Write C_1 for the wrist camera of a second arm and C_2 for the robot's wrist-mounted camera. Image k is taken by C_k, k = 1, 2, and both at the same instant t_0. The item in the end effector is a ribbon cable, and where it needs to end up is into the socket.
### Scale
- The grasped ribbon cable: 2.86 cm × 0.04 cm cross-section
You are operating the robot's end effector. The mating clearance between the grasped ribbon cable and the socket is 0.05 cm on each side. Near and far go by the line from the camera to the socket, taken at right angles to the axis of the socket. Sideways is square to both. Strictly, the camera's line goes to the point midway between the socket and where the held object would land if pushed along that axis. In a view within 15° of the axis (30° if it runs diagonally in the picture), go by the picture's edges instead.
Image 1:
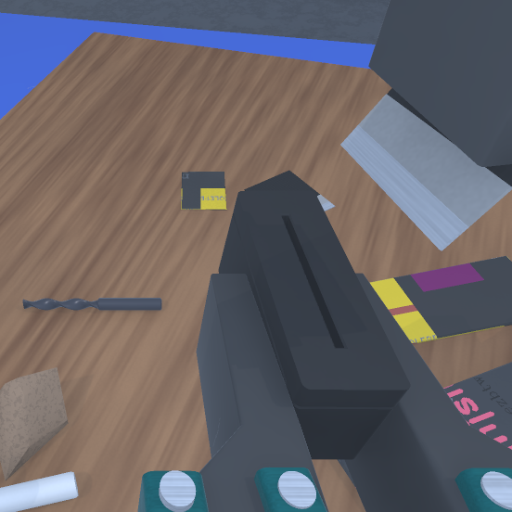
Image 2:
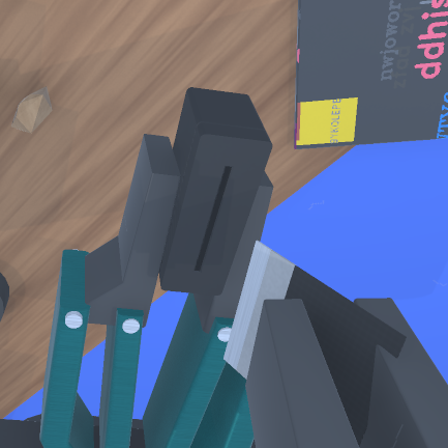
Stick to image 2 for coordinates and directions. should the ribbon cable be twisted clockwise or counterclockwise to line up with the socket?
counterclockwise

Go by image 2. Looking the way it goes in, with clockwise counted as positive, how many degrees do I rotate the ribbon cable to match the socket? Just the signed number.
-3

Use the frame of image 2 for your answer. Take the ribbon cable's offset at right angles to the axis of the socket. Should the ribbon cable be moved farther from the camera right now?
No

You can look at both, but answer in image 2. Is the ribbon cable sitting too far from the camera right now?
Yes

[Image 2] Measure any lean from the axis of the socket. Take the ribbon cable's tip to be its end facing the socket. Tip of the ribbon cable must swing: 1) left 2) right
2

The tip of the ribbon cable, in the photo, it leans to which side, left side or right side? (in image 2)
left

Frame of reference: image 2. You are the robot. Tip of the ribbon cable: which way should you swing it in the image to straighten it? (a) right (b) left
a

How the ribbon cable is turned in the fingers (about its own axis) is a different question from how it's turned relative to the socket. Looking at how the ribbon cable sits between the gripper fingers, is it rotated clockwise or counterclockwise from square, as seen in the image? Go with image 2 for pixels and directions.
Clockwise

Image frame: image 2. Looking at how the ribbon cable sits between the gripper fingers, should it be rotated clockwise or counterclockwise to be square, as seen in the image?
Counterclockwise

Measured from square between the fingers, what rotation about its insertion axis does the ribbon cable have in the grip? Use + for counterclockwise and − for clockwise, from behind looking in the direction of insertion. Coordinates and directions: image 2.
-9°

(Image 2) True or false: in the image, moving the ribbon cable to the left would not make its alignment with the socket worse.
True
